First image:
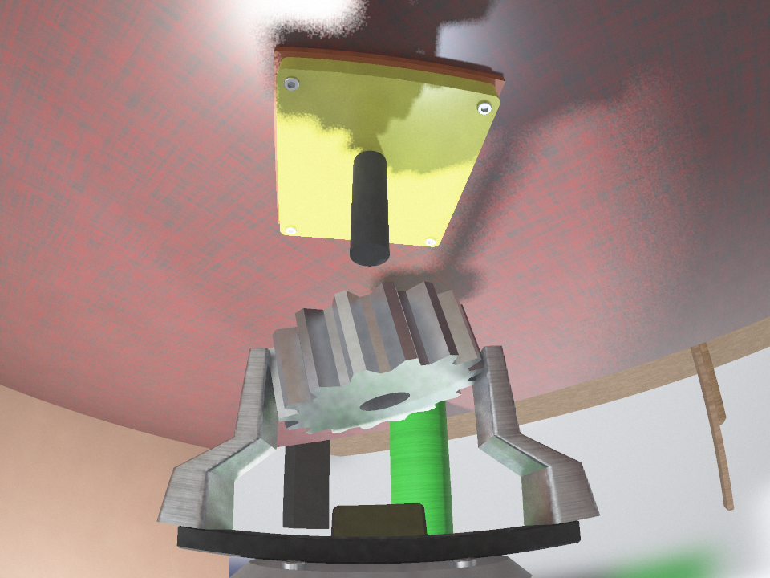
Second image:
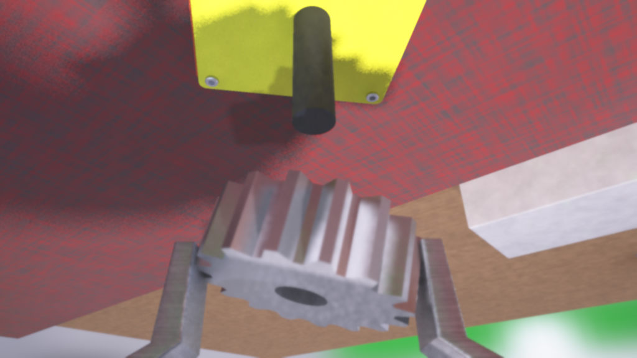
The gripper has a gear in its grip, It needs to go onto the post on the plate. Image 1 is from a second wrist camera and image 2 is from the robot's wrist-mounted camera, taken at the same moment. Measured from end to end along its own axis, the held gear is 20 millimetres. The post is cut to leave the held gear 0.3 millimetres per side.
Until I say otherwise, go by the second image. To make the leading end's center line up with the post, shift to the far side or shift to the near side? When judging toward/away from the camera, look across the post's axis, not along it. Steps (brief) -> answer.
The second image: leading end at [317, 227], post at [313, 121]
The first image: leading end at [367, 337], post at [369, 255]
Let g be the gap along the axis, d the offset away from the second image's camera, and s the offset to the right in the second image
s ≈ 0.5 mm
In the second image it looks 29.4 mm out along the axis: 0.79 g + 0.62 d = 29.4
In the first image it looks 23.6 mm out along the axis: 0.82 g - 0.58 d + 0.02 s = 23.6
Solving: g = 32.8 mm, d = 5.7 mm
Final answer: near side

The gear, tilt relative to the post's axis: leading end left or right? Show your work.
Leading end at [317, 227]
10 mm back along its center line: [309, 260]
If it were straight, that would be at [318, 261]
The difference has a component of 8.8 px left
At about 3.73 px/mm, that's 8.8 / 3.73 = 2.4 mm
Its back end leans asin(2.4 / 10) = 14° that way, so its leading end points right
Final answer: right

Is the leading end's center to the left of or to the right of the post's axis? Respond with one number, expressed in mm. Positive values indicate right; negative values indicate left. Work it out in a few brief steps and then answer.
Leading end at [317, 227], post at [313, 121]
Gap along the axis ≈ 32.9 mm
Pushed straight on, it lands at [315, 133]
Its miss has a component of 1.7 px right
Scale that way ≈ 3.2 px/mm
Offset = 1.7 / 3.2 = 0.5 mm
Final answer: 0.5
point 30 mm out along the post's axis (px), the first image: [369, 336]
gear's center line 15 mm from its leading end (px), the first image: [380, 385]
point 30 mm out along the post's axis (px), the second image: [315, 209]
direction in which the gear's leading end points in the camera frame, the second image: [0.22, -0.84, 0.51]
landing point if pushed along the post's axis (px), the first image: [367, 245]

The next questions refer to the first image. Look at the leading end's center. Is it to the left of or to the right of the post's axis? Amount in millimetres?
left, 0.7 mm

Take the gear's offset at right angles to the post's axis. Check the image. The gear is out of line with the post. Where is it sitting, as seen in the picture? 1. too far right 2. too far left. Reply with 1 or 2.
2
